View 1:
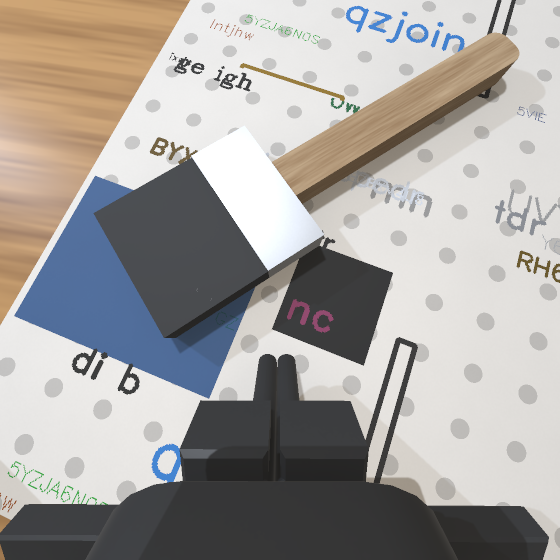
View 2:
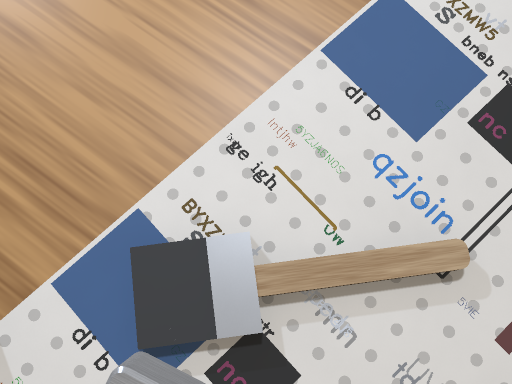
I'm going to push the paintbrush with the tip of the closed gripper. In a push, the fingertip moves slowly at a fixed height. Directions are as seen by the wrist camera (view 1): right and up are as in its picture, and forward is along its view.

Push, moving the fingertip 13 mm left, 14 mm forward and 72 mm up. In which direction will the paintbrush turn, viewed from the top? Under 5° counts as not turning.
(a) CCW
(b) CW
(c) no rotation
b

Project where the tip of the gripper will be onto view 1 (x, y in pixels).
[245, 196]

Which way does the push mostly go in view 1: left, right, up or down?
up

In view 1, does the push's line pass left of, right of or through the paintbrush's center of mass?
Left of it

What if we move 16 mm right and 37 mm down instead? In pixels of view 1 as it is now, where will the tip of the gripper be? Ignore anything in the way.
[320, 484]

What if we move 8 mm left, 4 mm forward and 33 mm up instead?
[257, 291]
